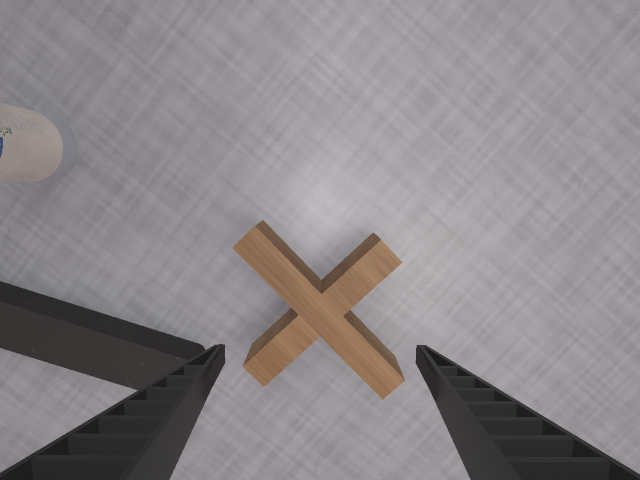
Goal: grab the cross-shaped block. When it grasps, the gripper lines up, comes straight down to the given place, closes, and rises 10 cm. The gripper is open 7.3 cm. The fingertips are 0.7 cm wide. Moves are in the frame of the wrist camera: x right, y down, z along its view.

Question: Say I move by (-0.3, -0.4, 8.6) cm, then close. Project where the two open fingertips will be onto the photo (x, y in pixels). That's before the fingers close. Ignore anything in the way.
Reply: (253, 306) and (376, 306)

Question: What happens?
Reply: It's held firmly, and lifts cleanly.
